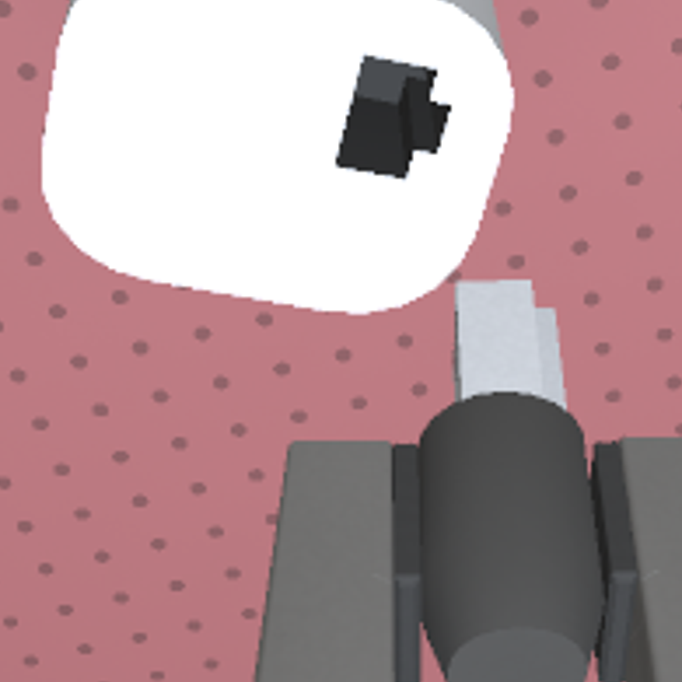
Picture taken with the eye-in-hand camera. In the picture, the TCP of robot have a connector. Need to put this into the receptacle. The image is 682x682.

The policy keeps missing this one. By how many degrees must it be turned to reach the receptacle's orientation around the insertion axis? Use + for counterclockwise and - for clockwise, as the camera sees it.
-14.4°

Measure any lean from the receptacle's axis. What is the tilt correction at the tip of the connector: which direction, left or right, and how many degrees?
Left, 3.0°

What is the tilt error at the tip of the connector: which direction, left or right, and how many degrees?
Right, 3.0°

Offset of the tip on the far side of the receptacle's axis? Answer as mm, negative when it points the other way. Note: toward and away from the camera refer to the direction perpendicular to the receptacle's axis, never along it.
14

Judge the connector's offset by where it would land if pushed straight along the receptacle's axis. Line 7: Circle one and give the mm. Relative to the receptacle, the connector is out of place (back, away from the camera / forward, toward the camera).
Back, away from the camera, 14 mm

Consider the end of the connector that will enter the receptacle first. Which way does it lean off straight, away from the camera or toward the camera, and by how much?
Toward the camera, 6.7°

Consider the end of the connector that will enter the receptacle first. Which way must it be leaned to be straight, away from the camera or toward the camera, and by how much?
Away from the camera, 6.7°
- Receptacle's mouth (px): (385, 118)
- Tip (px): (491, 327)
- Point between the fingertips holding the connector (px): (502, 496)
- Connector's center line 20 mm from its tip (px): (504, 497)
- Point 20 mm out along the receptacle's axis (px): (395, 236)
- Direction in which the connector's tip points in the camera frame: [-0.02, -0.65, 0.76]
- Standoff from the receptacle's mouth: 16 mm
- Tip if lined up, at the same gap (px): (393, 208)
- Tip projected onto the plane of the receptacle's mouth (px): (476, 232)
